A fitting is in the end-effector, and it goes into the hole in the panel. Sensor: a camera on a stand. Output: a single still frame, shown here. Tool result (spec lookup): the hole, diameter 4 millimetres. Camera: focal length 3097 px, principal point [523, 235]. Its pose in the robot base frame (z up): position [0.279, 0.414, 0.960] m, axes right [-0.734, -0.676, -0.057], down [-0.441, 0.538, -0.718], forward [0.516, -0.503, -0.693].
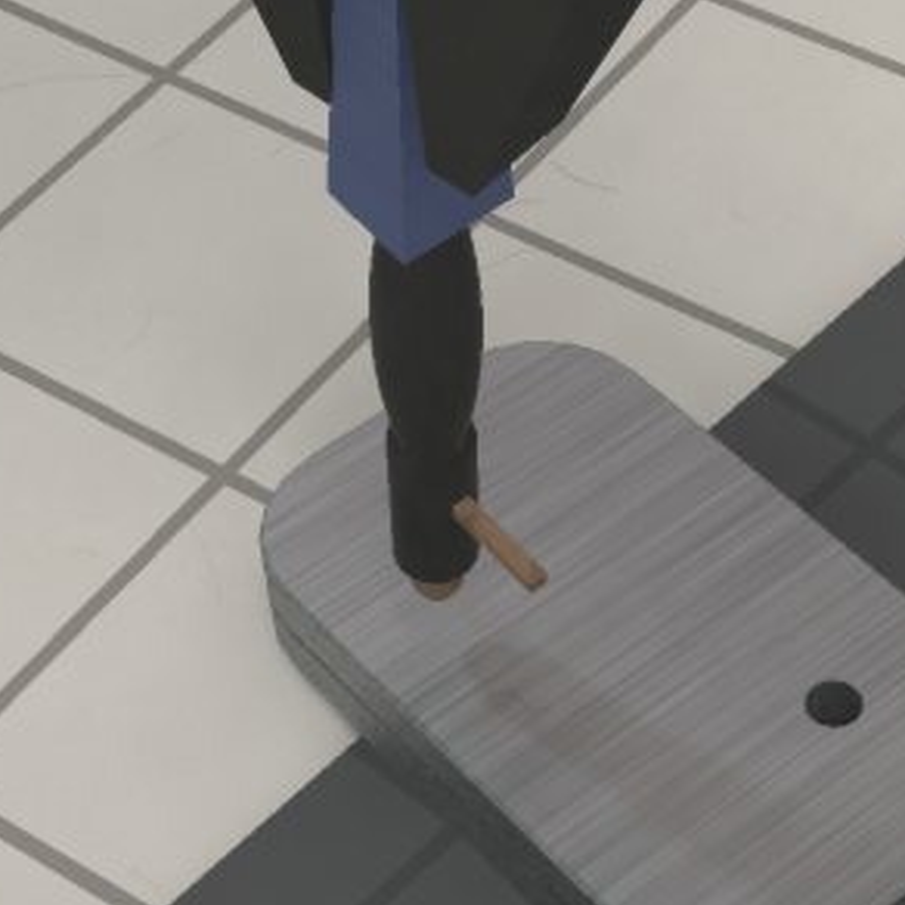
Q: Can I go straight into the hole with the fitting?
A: No. Swing the fitting's upper end 3° to the left and 5° away from the viewer, pivoting on its leading end. Move the fitting 26.7 mm to the right and 7.6 mm toward the viewer. Then guide it straight in.

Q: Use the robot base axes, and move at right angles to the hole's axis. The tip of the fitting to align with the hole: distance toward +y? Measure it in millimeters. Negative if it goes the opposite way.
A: -12.8

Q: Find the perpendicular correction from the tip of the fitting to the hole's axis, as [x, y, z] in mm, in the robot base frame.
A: [-24.6, -12.8, 0.0]

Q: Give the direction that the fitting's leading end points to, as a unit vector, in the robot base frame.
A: [0.09, -0.03, -1.00]
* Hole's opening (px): [833, 703]
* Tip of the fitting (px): [437, 586]
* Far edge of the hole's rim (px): [831, 680]
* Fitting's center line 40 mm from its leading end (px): [420, 199]
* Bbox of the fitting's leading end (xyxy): [419, 572, 455, 601]
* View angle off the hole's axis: 37°
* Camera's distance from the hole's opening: 21.5 cm
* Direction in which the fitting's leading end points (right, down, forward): [0.00, 0.66, 0.75]
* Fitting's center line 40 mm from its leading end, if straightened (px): [387, 160]
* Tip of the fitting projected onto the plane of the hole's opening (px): [443, 634]
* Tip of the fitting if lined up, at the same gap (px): [834, 656]
